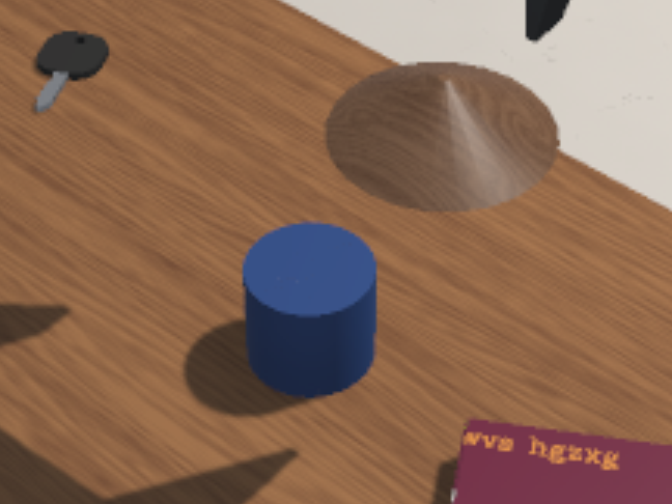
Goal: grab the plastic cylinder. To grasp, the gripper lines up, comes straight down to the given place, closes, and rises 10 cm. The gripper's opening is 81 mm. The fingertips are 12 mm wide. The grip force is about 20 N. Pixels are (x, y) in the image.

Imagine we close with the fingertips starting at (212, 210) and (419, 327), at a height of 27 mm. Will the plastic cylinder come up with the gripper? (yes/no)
yes
